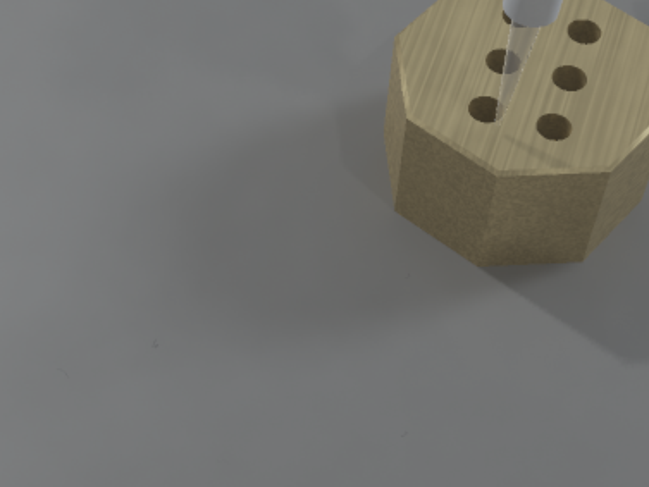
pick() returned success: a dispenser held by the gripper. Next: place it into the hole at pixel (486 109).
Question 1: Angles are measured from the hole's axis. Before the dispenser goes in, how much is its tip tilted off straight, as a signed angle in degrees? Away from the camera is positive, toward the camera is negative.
-2°

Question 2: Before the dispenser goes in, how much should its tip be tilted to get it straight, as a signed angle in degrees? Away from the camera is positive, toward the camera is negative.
+2°

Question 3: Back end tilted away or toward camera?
away

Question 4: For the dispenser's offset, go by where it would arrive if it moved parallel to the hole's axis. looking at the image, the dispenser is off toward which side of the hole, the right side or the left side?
the right side

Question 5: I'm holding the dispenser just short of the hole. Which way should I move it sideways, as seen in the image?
Left.

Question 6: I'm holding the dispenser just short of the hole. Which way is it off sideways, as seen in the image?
Right.

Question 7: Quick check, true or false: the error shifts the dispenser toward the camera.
True

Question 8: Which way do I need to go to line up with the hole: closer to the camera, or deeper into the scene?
Deeper into the scene.

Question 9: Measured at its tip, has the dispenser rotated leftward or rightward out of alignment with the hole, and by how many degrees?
Leftward, 3°

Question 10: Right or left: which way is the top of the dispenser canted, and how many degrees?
Right, 3 degrees

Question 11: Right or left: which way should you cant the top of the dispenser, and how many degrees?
Left, 3 degrees
